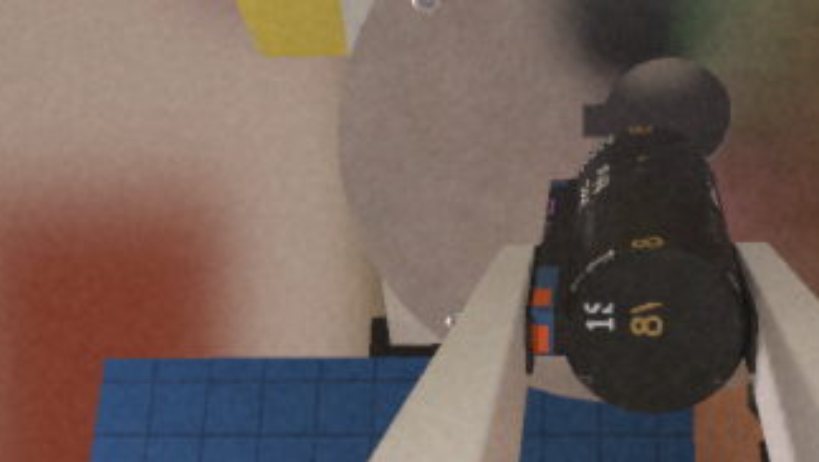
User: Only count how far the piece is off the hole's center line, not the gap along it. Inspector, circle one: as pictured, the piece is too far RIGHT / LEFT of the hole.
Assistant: Left

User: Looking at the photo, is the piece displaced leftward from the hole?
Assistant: Yes

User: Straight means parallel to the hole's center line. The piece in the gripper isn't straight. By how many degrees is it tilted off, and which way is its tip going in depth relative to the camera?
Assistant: 8.8°, tip away from the camera

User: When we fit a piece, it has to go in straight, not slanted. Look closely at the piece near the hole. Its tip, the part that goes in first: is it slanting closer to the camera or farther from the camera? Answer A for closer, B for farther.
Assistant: B

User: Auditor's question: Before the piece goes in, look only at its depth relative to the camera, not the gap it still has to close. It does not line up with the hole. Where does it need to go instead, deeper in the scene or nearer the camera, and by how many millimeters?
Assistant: Deeper in the scene, 2 mm

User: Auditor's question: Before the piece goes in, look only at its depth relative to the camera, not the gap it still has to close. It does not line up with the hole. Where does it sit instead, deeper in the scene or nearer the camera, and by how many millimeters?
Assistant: Nearer the camera, 2 mm
